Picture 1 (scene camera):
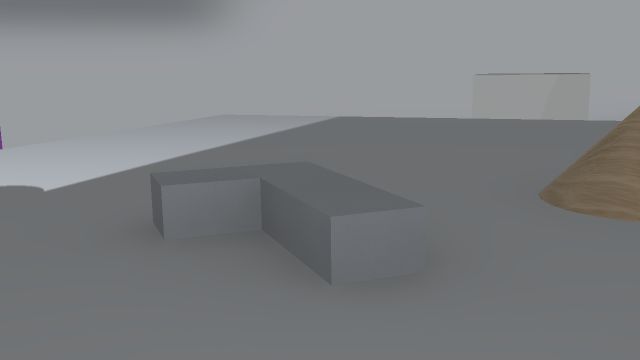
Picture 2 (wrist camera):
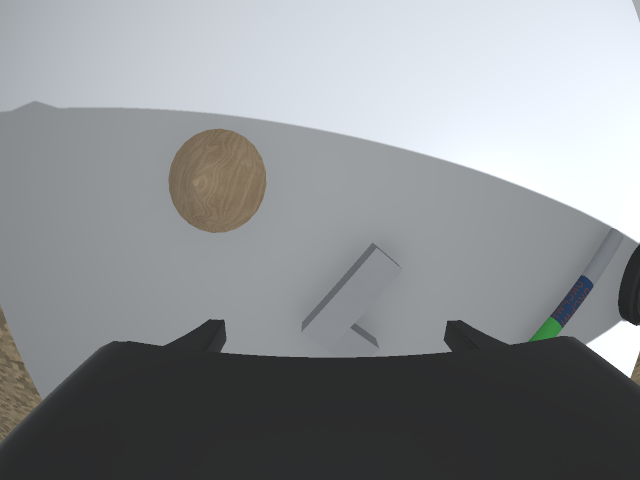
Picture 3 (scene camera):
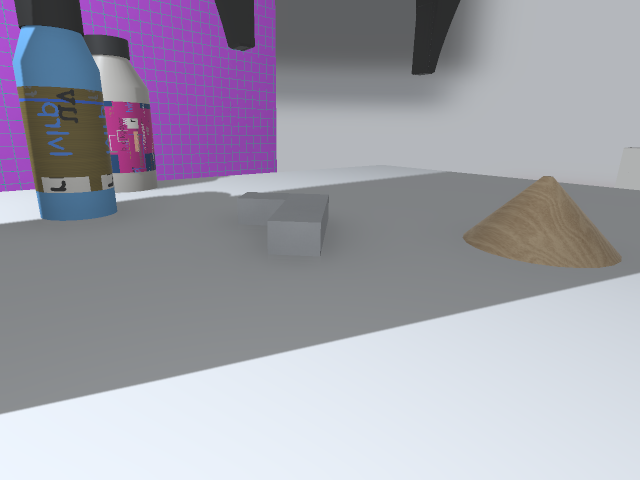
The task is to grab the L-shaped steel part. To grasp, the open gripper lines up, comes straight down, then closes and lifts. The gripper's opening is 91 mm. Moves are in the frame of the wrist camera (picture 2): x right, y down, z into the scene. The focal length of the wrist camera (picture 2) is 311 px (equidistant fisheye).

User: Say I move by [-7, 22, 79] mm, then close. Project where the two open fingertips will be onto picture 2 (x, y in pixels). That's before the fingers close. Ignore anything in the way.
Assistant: [251, 327] and [388, 329]

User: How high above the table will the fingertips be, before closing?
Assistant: 5 mm

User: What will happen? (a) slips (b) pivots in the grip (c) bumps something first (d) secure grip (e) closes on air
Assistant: d

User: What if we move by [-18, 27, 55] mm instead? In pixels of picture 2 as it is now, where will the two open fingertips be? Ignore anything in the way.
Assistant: [226, 345] and [378, 348]

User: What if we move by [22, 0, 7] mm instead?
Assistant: [280, 327] and [481, 322]

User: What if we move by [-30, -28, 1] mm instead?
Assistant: [158, 259] and [376, 265]
